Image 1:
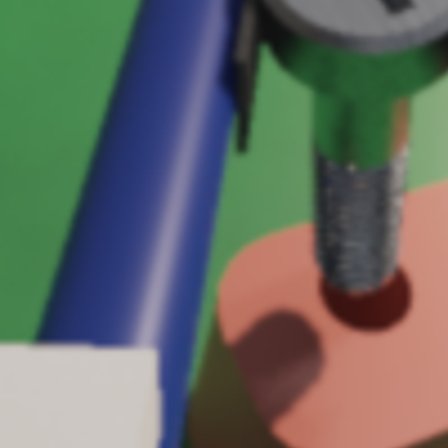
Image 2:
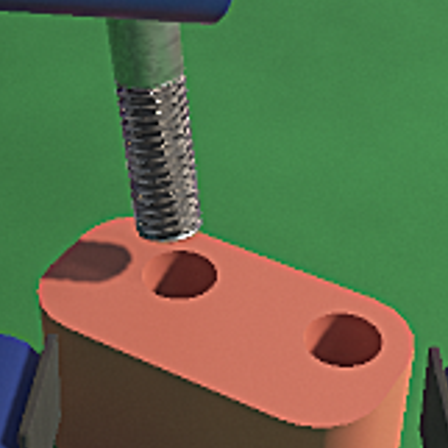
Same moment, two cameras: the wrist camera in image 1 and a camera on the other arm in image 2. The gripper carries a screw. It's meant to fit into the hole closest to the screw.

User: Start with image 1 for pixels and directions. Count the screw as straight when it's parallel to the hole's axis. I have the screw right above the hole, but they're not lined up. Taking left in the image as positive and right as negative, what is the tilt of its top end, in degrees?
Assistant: 10°
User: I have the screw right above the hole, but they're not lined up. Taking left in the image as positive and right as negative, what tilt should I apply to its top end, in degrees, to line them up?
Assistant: -10°
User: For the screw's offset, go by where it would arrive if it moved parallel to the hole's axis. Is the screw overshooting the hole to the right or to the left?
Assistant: left
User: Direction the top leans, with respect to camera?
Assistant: Toward the camera.
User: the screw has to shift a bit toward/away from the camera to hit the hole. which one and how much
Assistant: away, 1.1 mm
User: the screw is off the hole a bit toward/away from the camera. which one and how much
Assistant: toward, 1.1 mm
